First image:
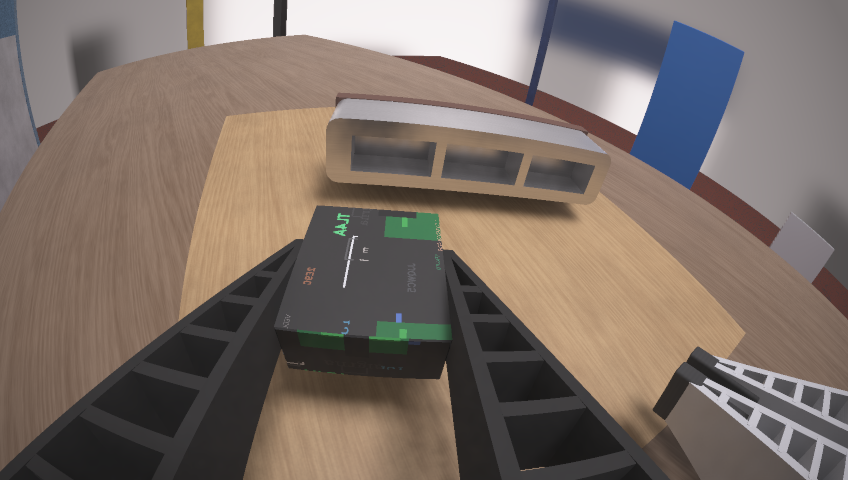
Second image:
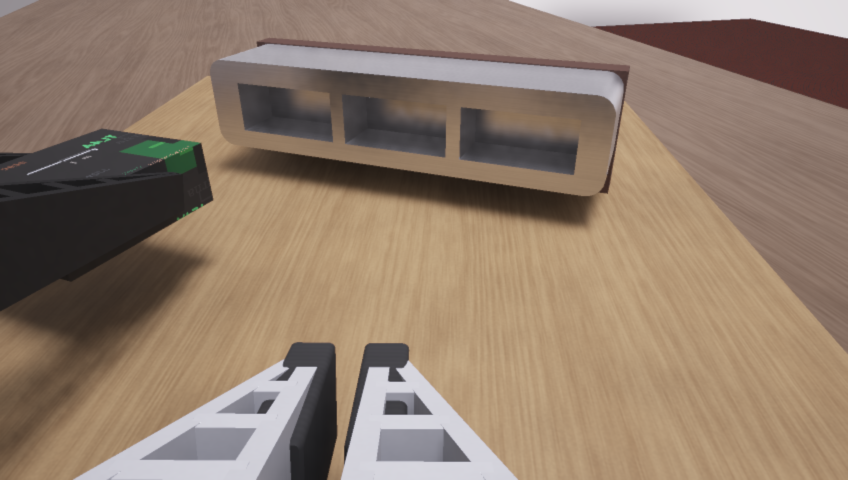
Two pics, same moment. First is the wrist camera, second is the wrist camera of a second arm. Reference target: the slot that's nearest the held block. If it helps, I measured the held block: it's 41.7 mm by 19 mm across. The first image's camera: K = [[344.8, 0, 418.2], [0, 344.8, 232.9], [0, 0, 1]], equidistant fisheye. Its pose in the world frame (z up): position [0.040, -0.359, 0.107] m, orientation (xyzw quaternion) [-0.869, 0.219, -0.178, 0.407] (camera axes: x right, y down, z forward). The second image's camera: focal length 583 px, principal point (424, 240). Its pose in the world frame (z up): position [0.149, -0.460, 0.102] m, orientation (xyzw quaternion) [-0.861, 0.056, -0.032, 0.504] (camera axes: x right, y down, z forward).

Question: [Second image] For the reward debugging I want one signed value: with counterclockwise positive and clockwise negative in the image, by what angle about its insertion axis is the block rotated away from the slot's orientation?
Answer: 2°
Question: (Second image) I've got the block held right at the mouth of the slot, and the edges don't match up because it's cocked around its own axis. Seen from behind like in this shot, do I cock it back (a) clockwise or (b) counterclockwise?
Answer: a
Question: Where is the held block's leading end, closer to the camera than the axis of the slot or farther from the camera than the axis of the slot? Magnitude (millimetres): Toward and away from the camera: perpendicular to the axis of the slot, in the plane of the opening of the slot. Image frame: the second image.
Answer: farther, 5.1 mm
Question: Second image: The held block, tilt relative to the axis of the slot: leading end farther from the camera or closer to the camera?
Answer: closer
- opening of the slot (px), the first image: (392, 156)
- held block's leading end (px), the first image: (376, 230)
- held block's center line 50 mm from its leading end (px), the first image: (362, 352)
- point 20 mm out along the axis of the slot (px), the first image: (392, 174)
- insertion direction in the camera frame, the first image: [-0.07, -0.62, 0.78]
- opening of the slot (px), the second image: (284, 112)
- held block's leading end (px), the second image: (157, 163)
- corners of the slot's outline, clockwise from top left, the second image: (237, 83), (329, 92), (333, 142), (244, 130)
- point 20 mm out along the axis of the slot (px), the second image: (256, 127)
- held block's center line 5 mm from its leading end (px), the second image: (145, 168)
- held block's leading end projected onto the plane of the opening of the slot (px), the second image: (271, 108)
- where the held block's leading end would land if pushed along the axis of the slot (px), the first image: (380, 153)
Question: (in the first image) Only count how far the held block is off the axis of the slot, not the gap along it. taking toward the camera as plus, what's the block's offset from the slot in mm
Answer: +1.5 mm
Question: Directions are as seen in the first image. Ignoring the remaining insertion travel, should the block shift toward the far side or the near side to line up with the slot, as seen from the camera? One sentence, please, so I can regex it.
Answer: It should shift toward the far side.
